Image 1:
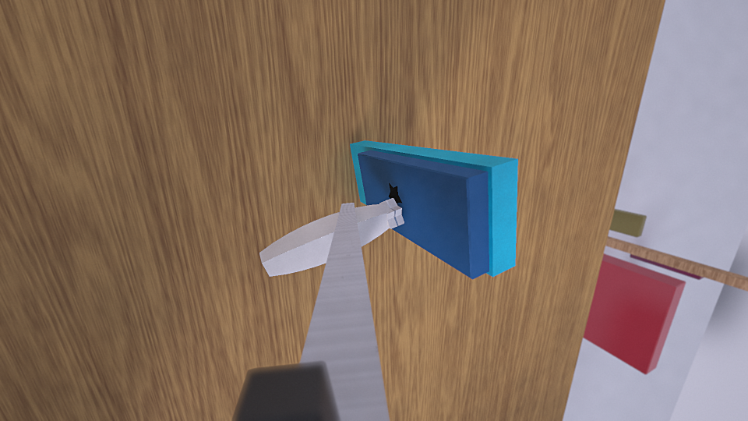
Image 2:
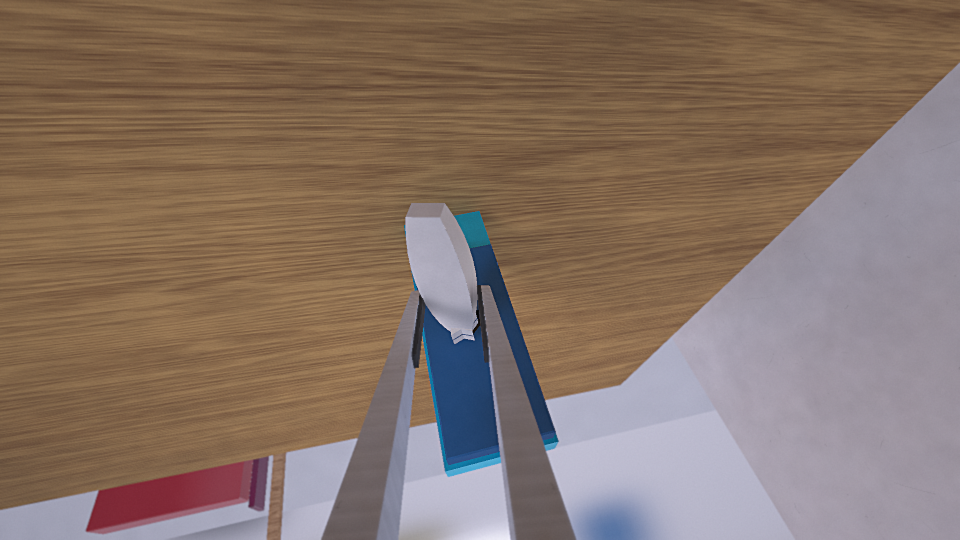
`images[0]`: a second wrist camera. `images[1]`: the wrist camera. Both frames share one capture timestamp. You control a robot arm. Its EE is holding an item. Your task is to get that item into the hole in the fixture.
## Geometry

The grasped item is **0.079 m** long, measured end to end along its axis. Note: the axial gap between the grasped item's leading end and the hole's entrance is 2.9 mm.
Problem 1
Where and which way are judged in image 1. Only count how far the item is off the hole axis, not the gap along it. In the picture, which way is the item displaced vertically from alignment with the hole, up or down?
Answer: Down

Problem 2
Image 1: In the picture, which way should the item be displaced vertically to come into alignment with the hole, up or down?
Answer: Up

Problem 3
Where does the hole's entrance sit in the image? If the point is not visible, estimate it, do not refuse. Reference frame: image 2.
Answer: (474,318)

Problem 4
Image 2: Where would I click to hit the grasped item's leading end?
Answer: (463,330)

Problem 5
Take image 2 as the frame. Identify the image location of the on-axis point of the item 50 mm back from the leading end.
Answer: (442,265)

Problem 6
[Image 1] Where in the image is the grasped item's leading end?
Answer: (397,211)

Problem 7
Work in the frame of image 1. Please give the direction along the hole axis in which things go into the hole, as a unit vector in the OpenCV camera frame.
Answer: [0.89, -0.30, 0.35]

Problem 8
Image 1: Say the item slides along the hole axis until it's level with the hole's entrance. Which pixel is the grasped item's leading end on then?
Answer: (402,209)

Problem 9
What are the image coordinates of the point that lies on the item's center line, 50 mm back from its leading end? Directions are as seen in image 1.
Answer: (317,243)

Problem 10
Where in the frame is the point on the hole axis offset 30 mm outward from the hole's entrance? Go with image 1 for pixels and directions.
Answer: (348,209)

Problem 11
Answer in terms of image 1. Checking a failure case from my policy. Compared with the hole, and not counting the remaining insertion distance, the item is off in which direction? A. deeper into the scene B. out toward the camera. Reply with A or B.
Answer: B

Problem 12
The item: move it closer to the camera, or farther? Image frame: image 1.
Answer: Farther

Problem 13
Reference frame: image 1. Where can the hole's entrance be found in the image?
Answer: (394,195)

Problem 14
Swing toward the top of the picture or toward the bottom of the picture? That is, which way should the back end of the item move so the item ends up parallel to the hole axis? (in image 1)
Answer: Up

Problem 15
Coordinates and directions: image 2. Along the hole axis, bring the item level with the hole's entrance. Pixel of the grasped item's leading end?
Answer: (463,333)

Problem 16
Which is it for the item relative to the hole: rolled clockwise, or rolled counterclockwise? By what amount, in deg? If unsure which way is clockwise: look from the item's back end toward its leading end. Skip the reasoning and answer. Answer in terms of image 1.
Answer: Clockwise, 23 degrees

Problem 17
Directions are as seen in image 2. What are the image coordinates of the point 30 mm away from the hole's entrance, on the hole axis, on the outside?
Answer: (472,285)

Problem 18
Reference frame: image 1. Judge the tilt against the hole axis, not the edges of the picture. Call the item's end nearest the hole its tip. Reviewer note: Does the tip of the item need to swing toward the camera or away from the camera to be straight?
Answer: The tip needs to swing 6° away from the camera.

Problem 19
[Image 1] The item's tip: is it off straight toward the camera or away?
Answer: Toward, by 6°.

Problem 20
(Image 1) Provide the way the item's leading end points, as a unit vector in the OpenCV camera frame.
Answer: [0.90, -0.35, 0.26]
